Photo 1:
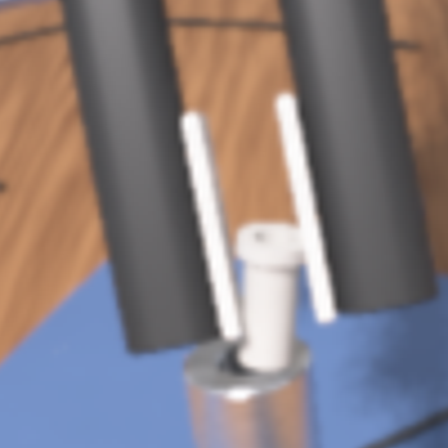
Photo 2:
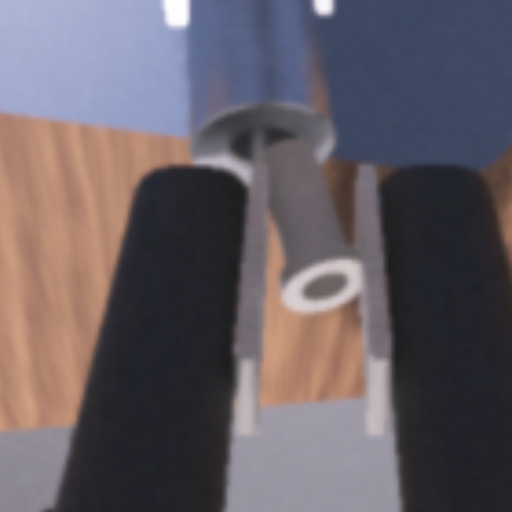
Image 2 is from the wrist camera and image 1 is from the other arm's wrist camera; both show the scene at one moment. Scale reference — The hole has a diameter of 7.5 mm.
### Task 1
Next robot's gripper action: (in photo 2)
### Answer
Swing the held spacer's rear end 9 degrees to the left and 3 degrees away from the viewer, pivoting on its tip. Move the held spacer 2.6 mm to the left and 1.5 mm toward the viewer. Then guide it straight in.
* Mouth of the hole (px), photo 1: [246, 358]
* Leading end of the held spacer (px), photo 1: [266, 357]
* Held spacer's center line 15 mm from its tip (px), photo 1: [273, 251]
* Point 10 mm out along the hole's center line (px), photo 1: [238, 291]
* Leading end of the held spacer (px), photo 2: [286, 158]
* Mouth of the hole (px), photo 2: [262, 148]
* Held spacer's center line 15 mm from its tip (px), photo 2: [320, 270]
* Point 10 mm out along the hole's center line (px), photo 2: [269, 225]
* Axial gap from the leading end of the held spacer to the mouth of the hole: 0.7 mm
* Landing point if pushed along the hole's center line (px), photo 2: [285, 152]
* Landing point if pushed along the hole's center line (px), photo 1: [266, 362]
